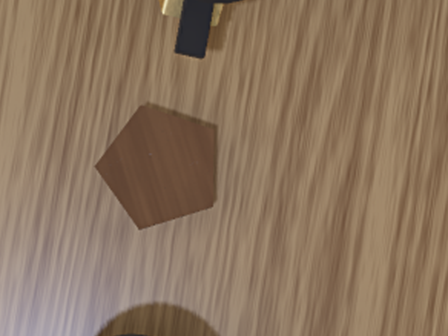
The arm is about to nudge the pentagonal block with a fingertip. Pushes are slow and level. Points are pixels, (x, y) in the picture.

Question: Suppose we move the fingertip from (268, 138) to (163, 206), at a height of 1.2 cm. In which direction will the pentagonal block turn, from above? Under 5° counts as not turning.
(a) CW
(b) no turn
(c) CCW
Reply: a

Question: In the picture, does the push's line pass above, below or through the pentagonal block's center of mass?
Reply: Below it
